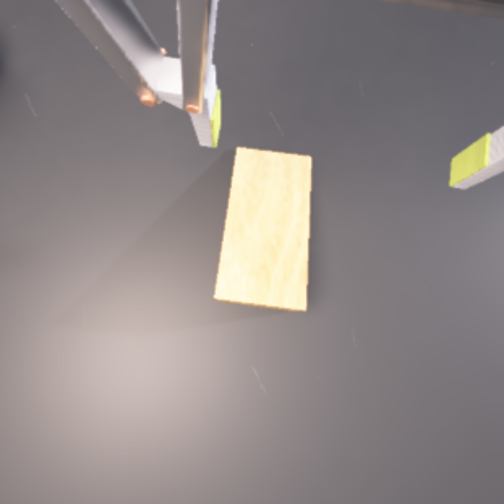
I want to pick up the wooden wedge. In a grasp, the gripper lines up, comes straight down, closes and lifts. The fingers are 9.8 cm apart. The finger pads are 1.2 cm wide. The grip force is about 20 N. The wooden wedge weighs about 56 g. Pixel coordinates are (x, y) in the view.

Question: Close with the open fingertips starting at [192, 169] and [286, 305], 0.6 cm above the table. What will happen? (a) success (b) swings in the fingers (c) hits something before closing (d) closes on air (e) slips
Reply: c
